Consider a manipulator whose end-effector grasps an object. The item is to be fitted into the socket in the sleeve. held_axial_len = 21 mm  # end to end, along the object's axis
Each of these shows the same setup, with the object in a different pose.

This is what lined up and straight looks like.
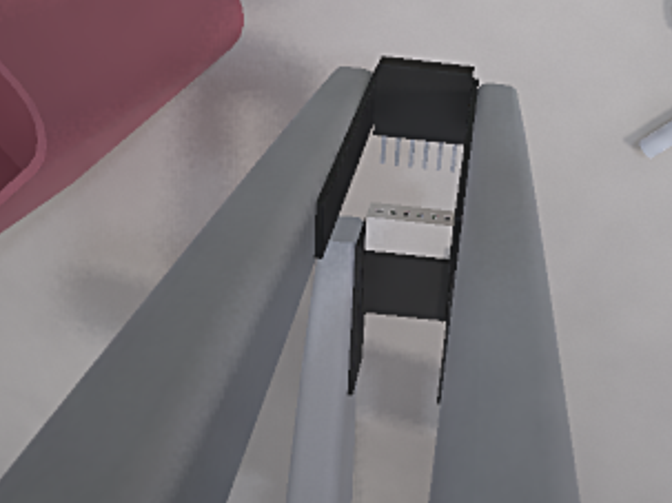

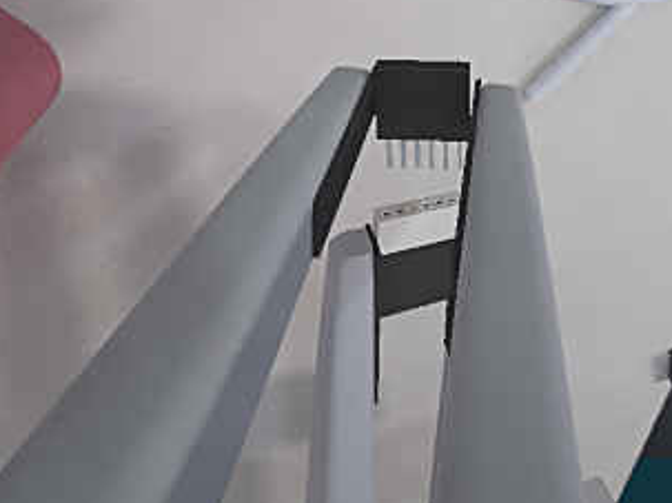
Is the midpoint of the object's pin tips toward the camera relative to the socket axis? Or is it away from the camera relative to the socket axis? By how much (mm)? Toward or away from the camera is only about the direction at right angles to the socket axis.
2 mm toward
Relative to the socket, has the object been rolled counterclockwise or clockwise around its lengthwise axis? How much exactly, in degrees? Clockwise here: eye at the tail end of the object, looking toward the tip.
26° clockwise
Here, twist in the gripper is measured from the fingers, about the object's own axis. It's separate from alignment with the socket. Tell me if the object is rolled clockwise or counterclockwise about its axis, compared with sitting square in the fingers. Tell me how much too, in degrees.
0°
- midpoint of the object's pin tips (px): (424, 167)

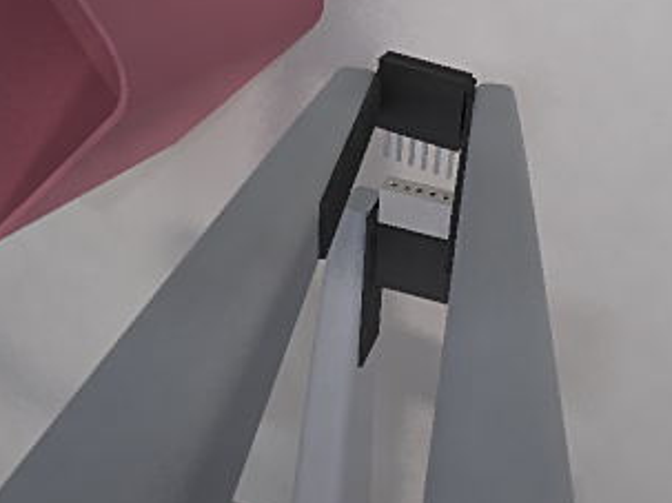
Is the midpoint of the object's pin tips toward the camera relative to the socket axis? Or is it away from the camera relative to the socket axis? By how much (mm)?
1 mm toward
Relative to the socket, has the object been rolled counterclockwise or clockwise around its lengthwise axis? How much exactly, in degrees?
7° clockwise
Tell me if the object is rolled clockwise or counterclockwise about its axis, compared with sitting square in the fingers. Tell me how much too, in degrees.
19° clockwise
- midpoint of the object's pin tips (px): (417, 166)

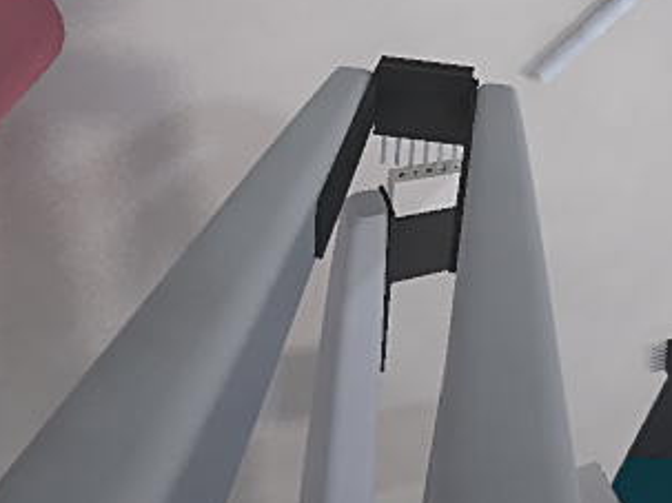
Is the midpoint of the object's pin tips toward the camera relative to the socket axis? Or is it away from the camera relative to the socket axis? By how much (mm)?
1 mm toward
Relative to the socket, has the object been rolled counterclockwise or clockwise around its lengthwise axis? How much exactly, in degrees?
26° clockwise
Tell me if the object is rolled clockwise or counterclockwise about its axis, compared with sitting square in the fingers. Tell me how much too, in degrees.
1° clockwise
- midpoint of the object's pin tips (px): (417, 166)

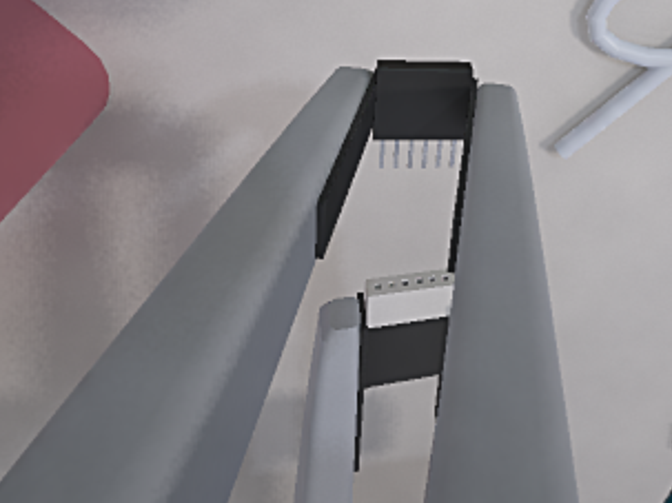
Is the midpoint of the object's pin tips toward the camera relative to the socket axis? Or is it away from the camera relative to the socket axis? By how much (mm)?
5 mm away
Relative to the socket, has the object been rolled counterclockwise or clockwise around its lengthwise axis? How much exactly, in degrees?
6° clockwise
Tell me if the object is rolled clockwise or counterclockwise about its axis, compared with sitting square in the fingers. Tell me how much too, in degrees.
12° counterclockwise
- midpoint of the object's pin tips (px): (416, 166)

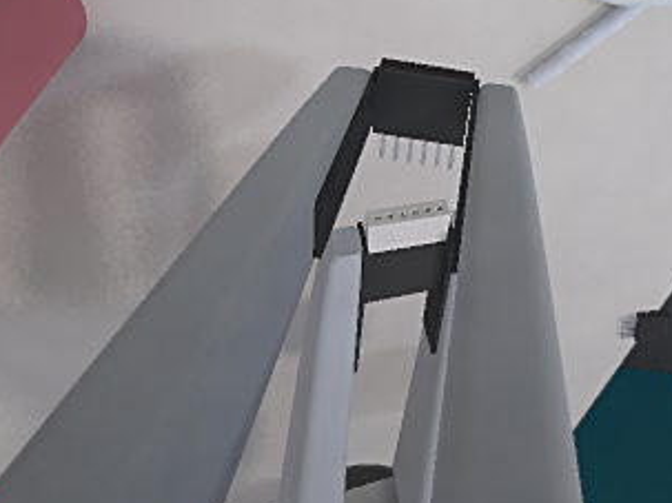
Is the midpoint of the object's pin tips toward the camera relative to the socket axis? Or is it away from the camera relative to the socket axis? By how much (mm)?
5 mm toward
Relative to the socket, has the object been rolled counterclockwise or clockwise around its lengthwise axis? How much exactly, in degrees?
23° clockwise
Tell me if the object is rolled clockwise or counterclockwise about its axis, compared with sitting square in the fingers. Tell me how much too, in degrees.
1° clockwise
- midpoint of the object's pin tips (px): (415, 162)
